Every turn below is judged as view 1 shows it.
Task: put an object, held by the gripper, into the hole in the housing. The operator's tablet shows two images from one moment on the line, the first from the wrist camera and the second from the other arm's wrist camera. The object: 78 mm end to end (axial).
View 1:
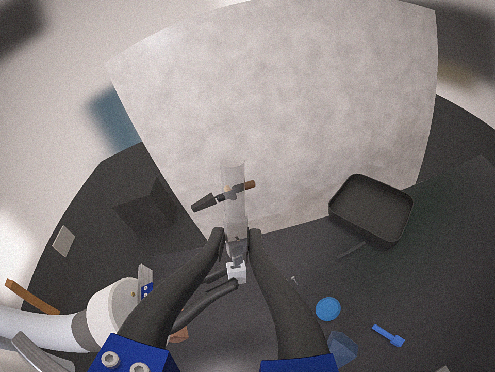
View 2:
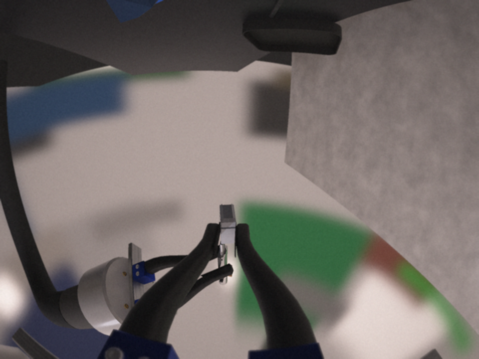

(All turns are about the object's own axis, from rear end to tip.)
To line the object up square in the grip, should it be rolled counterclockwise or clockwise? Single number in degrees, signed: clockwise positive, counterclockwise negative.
30
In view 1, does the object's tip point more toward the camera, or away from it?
Away
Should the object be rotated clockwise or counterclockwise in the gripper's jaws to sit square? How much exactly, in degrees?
Clockwise, 30°
